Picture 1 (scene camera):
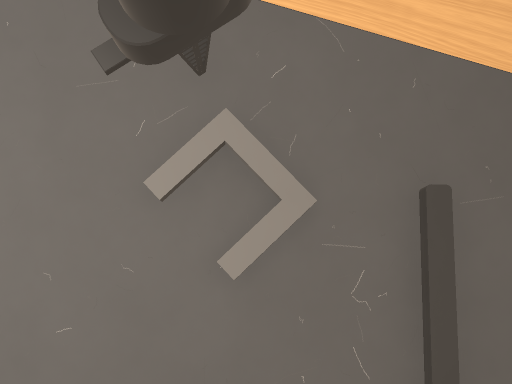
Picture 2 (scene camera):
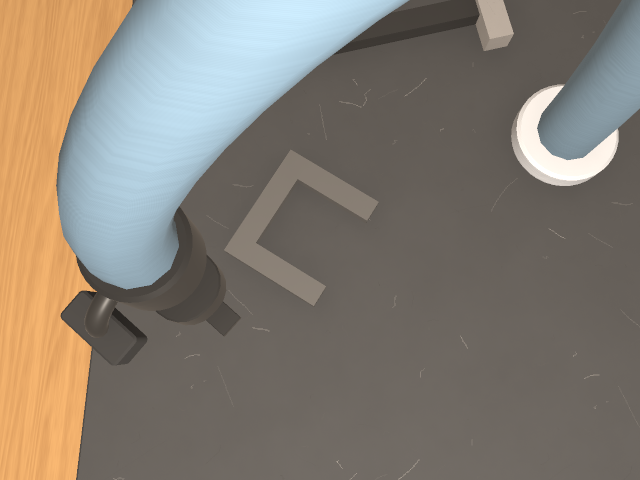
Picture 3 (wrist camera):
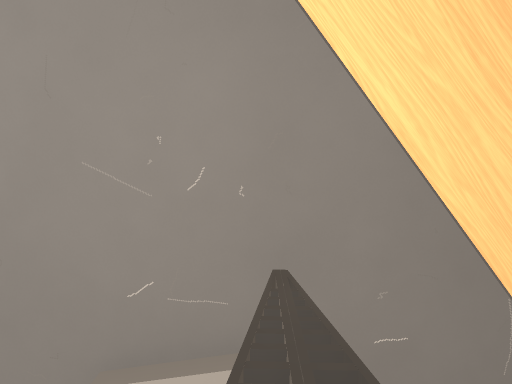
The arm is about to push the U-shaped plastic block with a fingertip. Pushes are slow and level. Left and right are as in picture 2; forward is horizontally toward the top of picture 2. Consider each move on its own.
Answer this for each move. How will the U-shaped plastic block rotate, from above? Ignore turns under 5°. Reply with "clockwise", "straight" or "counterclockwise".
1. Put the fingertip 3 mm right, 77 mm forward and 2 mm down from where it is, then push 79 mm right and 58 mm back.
counterclockwise
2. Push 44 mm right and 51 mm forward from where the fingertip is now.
clockwise
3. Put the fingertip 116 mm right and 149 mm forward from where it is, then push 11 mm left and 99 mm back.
clockwise
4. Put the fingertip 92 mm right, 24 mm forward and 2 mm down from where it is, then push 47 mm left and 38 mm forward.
clockwise
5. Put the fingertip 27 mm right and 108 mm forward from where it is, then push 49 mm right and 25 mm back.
clockwise
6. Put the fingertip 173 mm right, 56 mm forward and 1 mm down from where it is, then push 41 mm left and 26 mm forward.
counterclockwise
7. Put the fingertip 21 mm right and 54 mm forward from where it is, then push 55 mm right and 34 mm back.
counterclockwise
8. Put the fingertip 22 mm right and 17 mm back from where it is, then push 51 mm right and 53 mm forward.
straight
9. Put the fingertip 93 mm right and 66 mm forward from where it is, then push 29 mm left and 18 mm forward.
counterclockwise
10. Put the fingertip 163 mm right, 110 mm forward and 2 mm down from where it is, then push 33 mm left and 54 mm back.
clockwise
